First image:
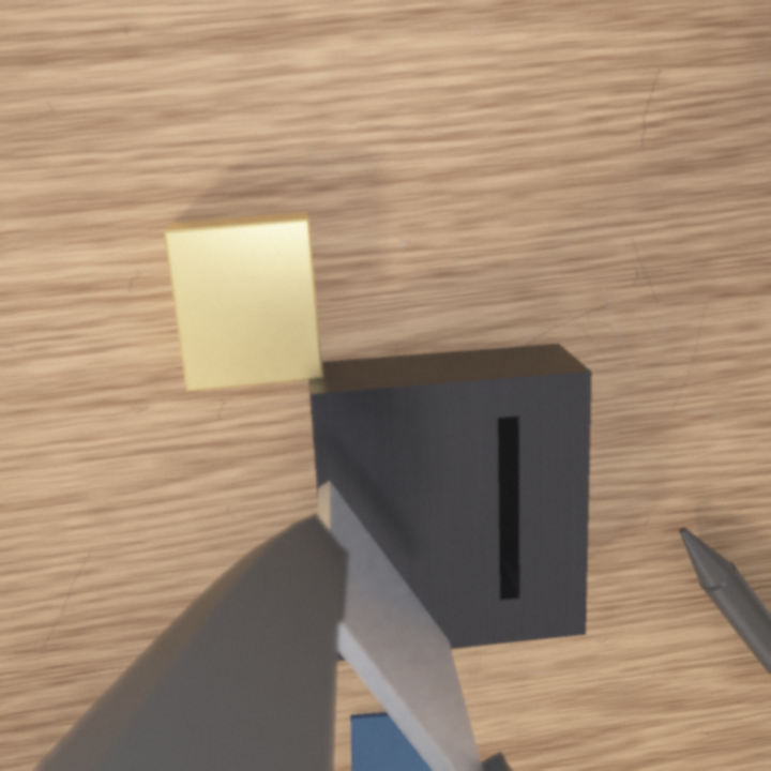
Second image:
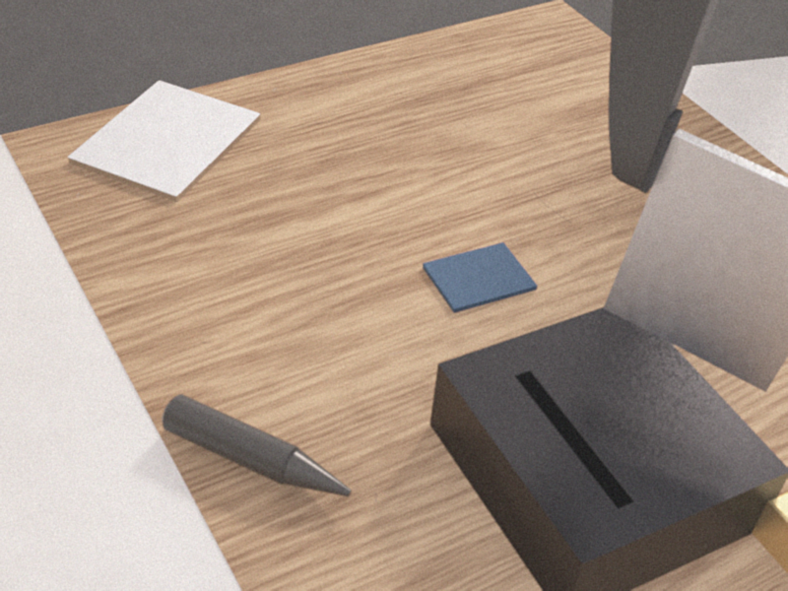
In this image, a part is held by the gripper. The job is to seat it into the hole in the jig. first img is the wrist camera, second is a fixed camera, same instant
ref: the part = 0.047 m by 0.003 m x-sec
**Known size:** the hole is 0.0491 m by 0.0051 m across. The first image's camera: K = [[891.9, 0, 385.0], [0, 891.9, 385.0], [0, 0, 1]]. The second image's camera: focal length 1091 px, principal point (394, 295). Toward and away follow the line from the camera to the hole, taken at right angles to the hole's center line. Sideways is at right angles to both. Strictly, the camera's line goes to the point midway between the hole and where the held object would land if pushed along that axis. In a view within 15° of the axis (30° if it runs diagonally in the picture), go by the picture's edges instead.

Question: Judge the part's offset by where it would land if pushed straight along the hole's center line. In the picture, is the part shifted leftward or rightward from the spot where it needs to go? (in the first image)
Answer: It's shifted leftward.
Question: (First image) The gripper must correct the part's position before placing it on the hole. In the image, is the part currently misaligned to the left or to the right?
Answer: To the left
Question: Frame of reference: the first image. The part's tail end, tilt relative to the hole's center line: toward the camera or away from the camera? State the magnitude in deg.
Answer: Toward, 5.0 deg
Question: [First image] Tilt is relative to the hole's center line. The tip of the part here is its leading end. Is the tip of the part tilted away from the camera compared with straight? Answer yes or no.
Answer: yes
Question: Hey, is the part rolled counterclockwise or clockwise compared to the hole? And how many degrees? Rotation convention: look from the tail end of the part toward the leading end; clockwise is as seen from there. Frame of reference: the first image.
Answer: Counterclockwise, 31.2 deg
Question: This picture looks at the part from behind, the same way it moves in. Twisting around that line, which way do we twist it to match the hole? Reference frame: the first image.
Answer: Clockwise.
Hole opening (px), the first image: (509, 511)
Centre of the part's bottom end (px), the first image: (385, 566)
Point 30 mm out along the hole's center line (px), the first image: (543, 571)
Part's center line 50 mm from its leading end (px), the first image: (403, 690)
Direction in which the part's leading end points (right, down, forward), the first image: [-0.06, -0.22, 0.97]
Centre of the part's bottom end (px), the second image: (684, 346)
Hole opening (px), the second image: (571, 435)
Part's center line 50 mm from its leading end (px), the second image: (754, 207)
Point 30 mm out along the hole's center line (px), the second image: (593, 357)
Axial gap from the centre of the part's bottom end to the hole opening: 19 mm
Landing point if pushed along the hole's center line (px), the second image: (667, 394)
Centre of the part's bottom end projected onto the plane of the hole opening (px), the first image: (376, 527)
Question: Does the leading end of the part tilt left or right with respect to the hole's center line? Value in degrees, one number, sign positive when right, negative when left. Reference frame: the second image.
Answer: -4.9
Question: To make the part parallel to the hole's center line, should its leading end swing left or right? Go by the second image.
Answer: Right
